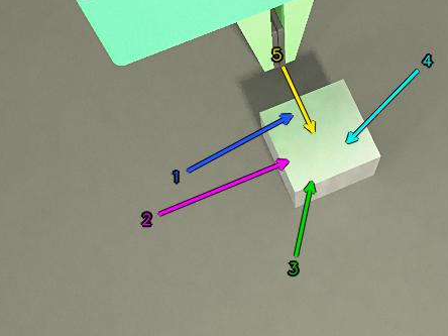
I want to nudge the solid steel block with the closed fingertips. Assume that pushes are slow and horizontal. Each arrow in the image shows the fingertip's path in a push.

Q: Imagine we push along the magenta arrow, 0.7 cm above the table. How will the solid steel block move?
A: It slides along with almost no turn.
